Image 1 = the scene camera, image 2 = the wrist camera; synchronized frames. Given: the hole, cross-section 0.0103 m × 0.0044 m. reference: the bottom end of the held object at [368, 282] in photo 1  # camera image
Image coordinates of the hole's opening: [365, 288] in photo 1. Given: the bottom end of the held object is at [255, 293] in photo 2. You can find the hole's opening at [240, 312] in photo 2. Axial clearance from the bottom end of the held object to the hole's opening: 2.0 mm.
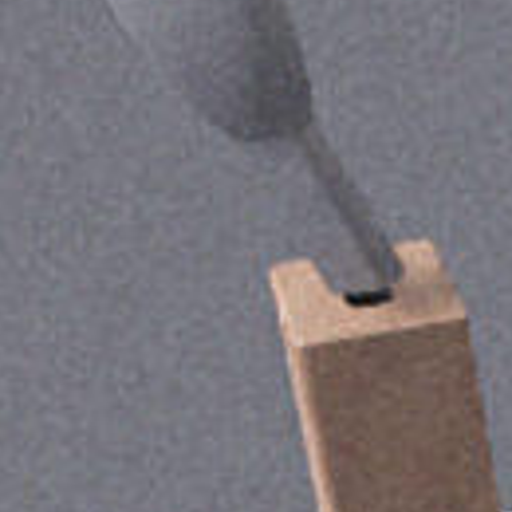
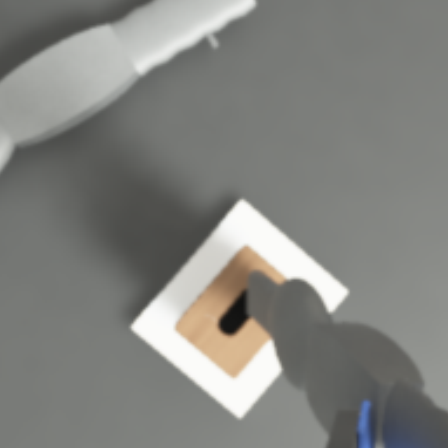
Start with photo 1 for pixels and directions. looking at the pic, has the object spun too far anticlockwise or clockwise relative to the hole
anticlockwise
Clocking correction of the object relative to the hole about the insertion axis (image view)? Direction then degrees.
CW 41 deg
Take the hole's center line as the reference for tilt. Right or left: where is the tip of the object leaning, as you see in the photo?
right
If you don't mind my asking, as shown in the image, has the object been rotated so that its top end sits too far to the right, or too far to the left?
Its top end sits 20° too far to the left.
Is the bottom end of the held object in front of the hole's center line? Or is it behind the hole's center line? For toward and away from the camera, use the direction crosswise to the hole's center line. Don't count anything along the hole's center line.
In front
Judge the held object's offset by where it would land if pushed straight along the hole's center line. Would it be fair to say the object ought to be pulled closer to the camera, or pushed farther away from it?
pushed
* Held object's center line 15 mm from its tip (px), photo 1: [278, 136]
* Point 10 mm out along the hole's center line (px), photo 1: [344, 181]
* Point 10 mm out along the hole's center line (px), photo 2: [239, 312]
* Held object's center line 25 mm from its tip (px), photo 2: [296, 329]
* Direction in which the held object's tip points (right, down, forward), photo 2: [-0.37, -0.29, 0.88]
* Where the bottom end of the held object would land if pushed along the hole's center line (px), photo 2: [255, 293]
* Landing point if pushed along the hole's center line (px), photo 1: [372, 304]
